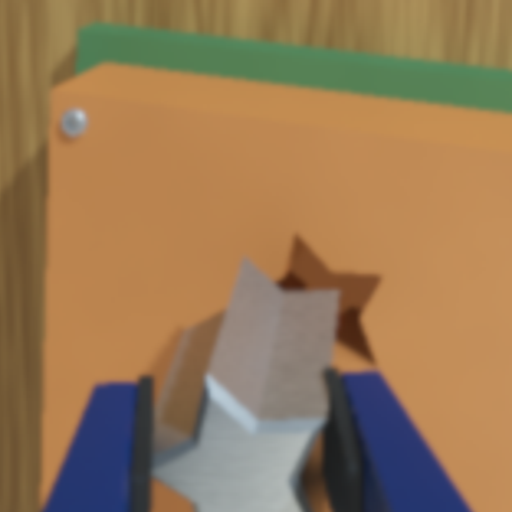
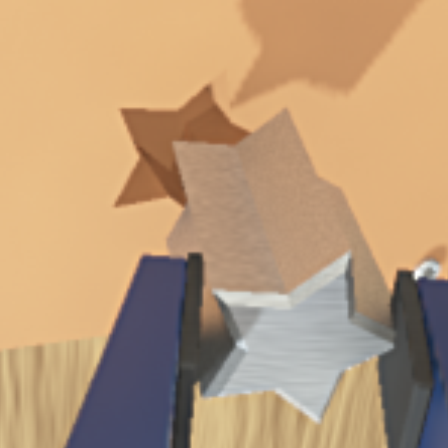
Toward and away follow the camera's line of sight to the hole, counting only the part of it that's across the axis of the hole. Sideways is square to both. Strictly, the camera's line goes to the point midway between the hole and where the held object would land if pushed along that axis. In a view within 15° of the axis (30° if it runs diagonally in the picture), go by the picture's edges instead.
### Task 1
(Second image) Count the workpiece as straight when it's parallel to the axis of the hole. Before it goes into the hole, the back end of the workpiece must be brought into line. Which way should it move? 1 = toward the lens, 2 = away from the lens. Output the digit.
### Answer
2
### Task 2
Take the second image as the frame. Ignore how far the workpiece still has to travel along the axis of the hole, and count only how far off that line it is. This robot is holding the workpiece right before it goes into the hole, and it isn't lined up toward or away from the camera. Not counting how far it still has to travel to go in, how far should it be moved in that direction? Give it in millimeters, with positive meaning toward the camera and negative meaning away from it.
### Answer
+3 mm
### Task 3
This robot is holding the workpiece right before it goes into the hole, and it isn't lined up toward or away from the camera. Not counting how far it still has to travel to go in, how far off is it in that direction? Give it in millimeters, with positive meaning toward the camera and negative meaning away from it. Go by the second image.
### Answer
-3 mm
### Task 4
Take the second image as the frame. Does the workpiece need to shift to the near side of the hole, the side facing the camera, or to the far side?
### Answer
near
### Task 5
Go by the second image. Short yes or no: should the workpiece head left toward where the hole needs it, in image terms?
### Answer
Yes
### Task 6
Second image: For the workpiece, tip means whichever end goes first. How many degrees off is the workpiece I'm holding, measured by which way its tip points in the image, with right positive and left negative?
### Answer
9.4°
